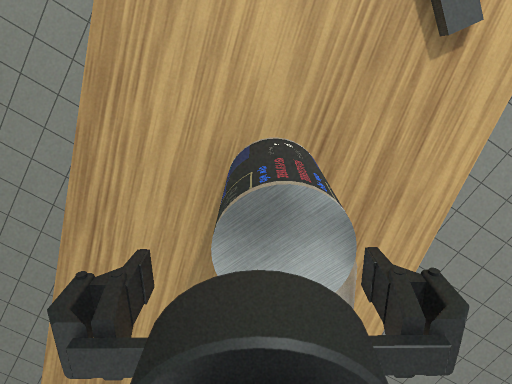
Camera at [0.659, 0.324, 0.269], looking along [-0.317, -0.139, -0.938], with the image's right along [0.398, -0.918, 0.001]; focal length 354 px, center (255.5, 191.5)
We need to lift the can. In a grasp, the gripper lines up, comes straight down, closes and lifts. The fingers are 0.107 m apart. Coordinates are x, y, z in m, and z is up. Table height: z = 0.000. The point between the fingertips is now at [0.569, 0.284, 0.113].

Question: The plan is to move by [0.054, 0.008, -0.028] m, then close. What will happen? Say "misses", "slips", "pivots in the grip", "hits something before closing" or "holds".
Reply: slips

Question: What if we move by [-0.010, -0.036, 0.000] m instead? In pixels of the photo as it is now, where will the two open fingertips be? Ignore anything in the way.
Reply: [210, 306] and [411, 304]

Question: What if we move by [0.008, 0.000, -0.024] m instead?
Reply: [168, 233] and [357, 232]

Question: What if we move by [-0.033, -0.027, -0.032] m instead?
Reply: [190, 297] and [360, 295]

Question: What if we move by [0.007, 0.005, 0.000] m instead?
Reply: [146, 253] and [360, 251]

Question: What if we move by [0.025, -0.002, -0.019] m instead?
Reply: [180, 213] and [379, 211]

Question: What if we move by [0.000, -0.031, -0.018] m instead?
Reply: [213, 270] and [402, 268]

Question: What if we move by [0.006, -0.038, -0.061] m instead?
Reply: [233, 231] and [391, 229]

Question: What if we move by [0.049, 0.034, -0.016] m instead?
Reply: [125, 148] and [342, 146]
